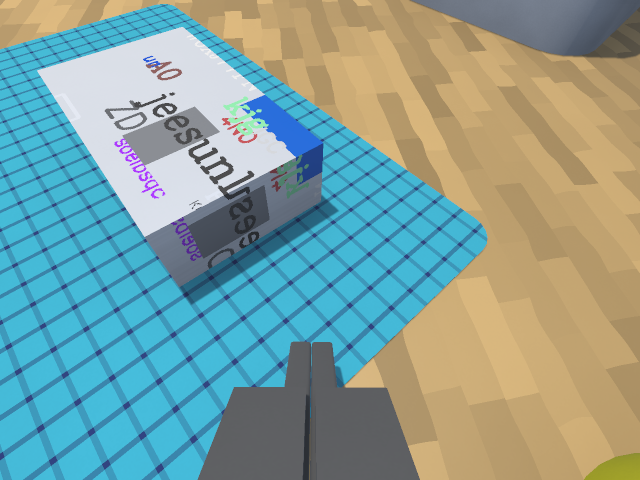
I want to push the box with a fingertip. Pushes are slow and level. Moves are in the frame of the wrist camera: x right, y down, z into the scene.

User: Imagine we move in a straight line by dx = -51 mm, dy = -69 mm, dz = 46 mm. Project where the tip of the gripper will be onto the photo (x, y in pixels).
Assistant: (202, 170)

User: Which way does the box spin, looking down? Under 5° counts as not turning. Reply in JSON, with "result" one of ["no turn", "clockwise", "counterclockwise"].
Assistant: {"result": "no turn"}
